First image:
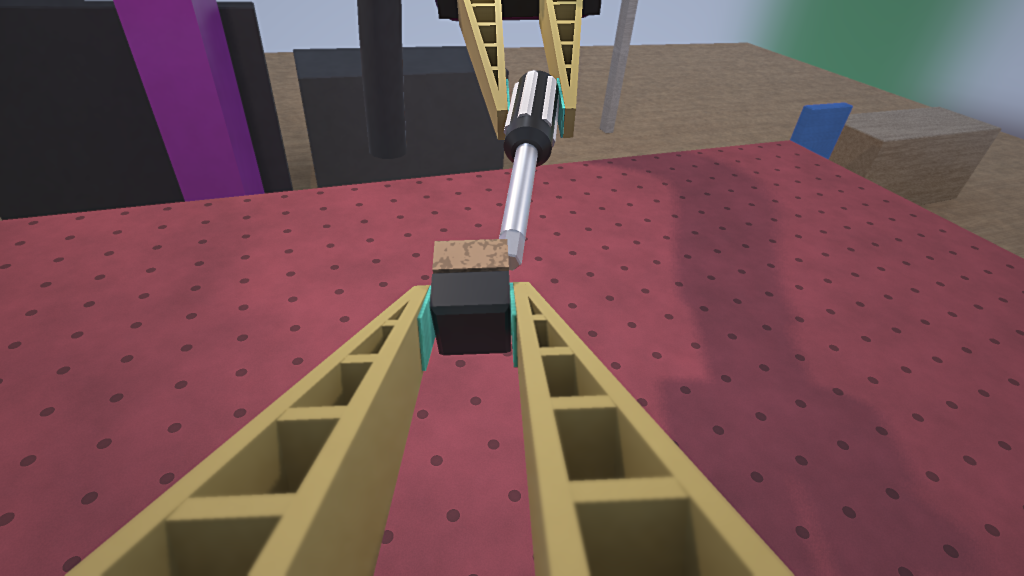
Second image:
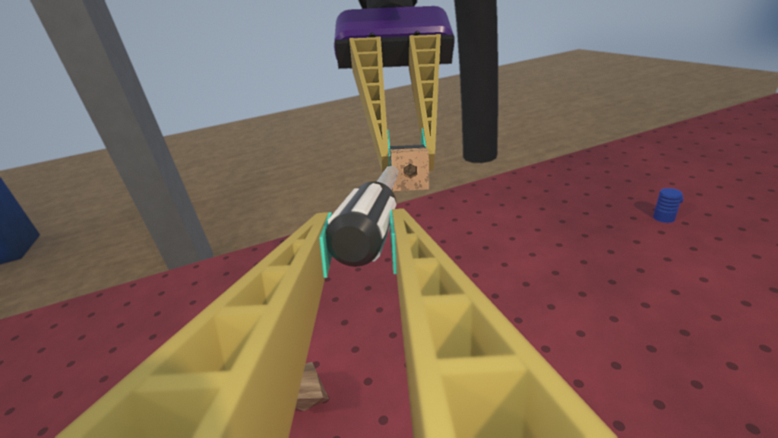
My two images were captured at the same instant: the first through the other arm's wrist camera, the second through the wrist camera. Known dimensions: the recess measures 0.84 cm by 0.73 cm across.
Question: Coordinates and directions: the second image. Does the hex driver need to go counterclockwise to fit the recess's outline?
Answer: Yes

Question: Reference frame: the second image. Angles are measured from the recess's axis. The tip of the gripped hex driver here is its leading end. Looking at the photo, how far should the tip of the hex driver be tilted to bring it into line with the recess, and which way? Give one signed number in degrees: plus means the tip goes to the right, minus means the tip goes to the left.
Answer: -9°

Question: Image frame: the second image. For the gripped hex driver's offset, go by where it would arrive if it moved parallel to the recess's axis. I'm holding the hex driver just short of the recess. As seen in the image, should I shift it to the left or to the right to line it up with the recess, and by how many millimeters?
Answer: To the right, 9.9 mm
